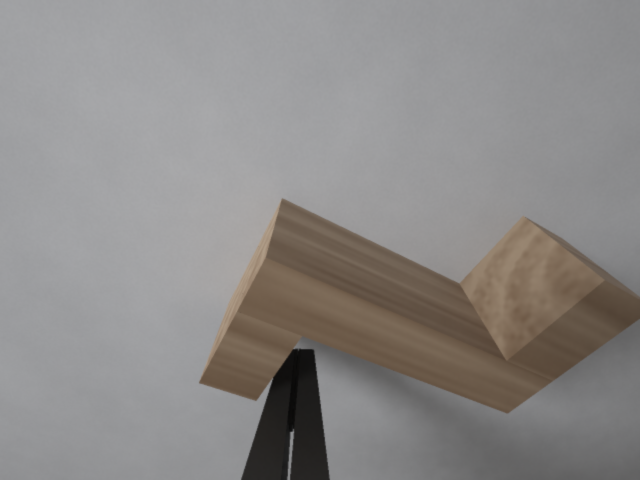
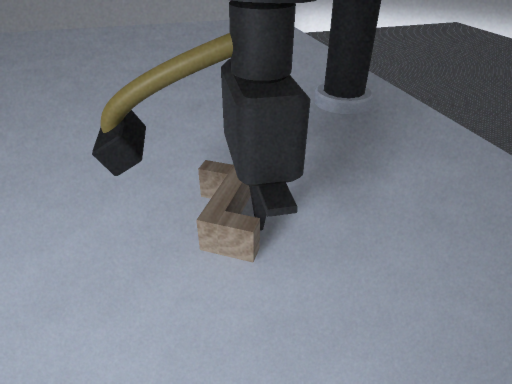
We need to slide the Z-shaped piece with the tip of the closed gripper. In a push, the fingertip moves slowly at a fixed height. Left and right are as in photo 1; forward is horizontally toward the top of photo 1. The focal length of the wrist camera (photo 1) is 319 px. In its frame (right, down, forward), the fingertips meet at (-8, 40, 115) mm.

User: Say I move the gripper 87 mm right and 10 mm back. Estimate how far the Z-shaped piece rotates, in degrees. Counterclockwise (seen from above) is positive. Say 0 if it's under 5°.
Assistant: 0
